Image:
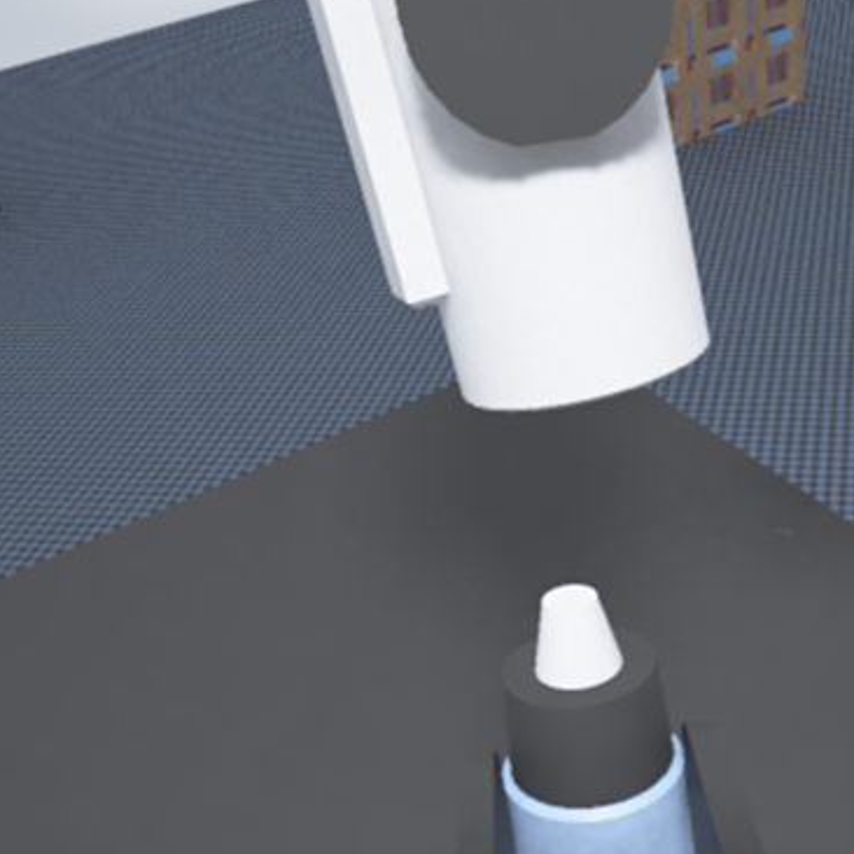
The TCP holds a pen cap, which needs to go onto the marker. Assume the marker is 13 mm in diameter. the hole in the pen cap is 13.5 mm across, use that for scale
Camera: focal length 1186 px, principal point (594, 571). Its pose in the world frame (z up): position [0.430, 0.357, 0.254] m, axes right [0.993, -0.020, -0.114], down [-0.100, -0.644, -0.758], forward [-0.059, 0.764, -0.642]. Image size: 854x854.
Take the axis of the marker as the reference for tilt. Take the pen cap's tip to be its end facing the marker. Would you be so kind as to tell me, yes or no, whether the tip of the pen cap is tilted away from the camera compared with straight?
No
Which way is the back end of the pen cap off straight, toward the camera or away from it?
Away from the camera, by 2°.
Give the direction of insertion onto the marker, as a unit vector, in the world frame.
[0.00, -0.23, -0.97]
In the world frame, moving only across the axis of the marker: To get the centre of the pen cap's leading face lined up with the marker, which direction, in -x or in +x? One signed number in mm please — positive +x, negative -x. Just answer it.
-3.3
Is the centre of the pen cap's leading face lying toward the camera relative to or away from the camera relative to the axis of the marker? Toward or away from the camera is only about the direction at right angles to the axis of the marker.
toward
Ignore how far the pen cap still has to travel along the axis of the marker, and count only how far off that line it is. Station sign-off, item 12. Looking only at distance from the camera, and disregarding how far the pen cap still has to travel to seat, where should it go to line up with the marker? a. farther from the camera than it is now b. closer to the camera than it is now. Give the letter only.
a
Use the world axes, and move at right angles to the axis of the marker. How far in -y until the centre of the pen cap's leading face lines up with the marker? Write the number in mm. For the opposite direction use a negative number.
-1.4
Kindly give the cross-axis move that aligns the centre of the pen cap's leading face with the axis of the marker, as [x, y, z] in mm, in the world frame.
[-3.3, 1.4, -0.3]
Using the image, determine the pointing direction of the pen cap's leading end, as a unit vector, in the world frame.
[0.10, -0.26, -0.96]
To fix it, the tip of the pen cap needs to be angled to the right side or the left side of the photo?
It needs to be angled to the left side.
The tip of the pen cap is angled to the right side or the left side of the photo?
It is angled to the right side.
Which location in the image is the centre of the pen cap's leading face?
(585, 367)
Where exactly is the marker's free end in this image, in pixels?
(569, 598)
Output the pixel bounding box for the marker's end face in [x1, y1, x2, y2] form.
[543, 586, 595, 611]
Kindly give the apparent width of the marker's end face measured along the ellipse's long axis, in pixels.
53 px
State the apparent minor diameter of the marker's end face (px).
25 px
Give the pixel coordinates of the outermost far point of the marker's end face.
(568, 586)
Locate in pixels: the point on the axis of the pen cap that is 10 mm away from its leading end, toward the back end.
(550, 212)
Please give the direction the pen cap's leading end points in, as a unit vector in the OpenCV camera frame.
[0.22, 0.89, 0.41]
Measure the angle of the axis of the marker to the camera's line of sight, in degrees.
62°
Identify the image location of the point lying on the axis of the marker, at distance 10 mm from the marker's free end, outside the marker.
(551, 471)
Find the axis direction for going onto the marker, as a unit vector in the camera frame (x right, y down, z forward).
[0.12, 0.89, 0.45]
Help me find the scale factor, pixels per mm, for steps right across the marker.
13.7
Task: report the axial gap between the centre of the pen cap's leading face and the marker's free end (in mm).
17.5 mm
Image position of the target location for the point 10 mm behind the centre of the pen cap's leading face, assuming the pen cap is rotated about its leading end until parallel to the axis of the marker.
(566, 210)
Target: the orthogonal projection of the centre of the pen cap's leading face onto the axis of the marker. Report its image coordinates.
(536, 366)
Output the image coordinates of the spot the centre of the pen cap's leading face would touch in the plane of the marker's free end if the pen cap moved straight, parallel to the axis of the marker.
(614, 603)
